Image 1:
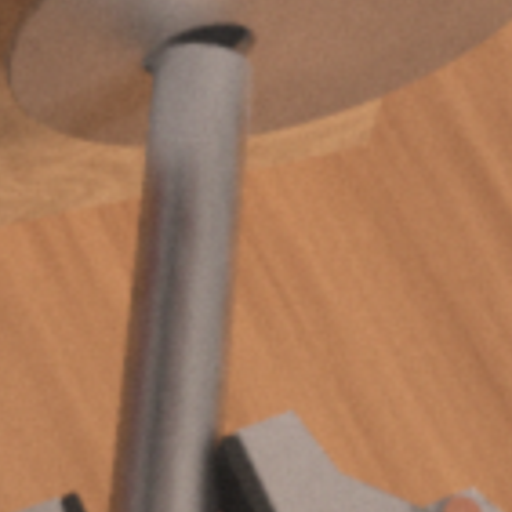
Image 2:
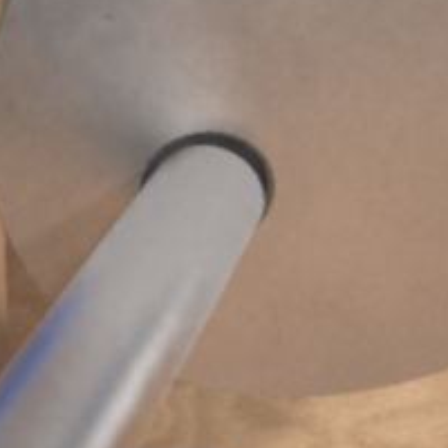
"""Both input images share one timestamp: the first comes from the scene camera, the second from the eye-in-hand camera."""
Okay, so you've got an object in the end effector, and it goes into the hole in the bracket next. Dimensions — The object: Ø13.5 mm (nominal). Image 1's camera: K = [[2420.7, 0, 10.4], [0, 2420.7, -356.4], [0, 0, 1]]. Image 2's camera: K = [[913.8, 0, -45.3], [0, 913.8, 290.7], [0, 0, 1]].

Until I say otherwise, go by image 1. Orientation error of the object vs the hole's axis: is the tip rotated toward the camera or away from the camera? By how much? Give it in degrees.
5° away
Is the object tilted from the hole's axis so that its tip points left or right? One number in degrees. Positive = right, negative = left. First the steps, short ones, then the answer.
Tip at (203, 67)
50 mm back along its center line: (171, 427)
If it were straight, that would be at (316, 421)
The difference has a component of 139.9 px left
At about 8.0 px/mm, that's 139.9 / 8.0 = 17.5 mm
Its back end leans asin(17.5 / 50) = 20° that way, so its tip points right
=> 20
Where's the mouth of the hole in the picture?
(197, 54)
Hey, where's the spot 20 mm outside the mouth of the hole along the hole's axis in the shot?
(239, 186)
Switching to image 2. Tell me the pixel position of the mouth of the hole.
(203, 193)
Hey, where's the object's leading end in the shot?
(206, 197)
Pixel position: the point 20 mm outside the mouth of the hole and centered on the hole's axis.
(220, 286)
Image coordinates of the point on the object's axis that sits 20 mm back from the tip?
(151, 282)
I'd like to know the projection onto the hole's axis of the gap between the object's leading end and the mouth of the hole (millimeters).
2.6
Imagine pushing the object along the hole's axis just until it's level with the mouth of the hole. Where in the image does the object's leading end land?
(204, 186)
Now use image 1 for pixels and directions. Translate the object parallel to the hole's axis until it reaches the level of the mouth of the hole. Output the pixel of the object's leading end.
(198, 50)
